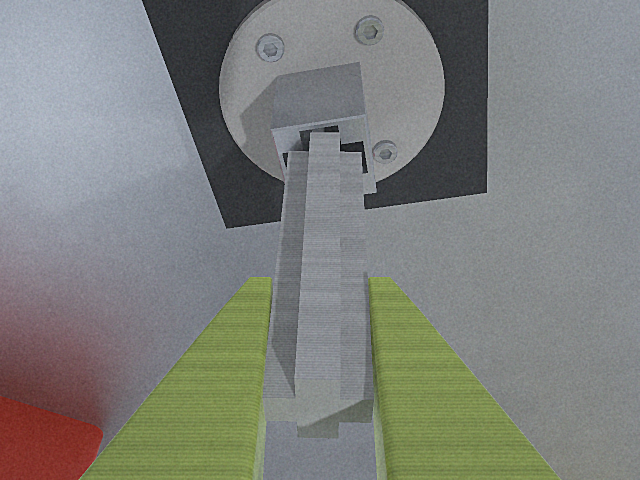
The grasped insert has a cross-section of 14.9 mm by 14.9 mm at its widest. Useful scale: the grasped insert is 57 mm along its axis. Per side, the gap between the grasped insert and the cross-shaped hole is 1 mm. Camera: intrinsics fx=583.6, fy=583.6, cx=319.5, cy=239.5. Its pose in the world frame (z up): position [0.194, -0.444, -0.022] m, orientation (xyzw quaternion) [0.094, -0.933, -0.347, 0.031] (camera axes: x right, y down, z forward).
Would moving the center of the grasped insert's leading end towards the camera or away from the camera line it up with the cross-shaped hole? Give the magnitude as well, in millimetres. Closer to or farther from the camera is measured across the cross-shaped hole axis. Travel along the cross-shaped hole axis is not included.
away, 1.0 mm

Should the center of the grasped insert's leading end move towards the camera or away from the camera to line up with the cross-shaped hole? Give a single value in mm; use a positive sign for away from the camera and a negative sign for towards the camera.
1.0

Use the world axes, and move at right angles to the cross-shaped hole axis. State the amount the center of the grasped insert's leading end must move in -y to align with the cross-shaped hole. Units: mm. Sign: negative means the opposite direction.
-1.0

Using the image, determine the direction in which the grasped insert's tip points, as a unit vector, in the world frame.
[-0.01, -0.04, -1.00]

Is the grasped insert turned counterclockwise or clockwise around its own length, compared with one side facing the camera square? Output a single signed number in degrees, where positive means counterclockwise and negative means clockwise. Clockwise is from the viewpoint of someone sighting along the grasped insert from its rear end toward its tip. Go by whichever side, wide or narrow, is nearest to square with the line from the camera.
1

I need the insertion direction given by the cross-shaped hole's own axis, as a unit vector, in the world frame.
[0.00, 0.00, -1.00]

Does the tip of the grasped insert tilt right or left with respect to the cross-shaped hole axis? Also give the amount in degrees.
right, 1°

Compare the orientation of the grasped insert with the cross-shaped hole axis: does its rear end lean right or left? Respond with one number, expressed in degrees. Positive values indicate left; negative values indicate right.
1

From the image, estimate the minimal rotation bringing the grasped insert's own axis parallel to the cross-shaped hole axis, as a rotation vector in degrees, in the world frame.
[2, 0, 0]

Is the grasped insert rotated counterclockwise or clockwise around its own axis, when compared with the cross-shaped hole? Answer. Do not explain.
clockwise

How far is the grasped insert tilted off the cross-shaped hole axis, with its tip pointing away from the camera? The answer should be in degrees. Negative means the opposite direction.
-2

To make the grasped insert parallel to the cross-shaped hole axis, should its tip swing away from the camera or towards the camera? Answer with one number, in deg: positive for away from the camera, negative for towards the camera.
2

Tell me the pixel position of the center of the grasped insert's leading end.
[324, 163]

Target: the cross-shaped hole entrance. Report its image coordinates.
[325, 163]

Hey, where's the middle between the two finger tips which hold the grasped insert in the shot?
[320, 292]

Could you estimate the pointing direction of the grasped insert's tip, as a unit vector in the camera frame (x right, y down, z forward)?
[0.02, -0.68, 0.73]

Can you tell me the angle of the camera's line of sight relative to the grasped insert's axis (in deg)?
36°

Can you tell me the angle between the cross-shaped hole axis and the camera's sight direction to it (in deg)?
33°

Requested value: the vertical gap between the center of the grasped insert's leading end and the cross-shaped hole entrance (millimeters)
1.5 mm

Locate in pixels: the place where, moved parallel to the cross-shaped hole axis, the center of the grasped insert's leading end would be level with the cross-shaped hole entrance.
[324, 159]

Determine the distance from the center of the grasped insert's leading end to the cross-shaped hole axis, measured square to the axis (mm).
1.0 mm

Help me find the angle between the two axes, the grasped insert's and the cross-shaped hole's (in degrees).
3°
